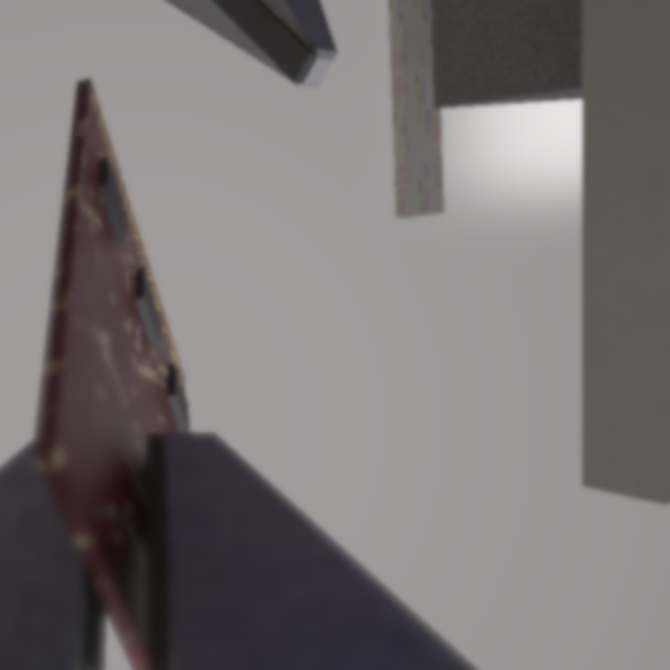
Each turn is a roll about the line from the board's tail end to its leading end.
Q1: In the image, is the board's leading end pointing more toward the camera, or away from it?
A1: away
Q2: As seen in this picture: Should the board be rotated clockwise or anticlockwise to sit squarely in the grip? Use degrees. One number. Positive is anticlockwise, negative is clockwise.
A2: -16
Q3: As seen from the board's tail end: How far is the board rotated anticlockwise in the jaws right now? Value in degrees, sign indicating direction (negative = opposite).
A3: 16
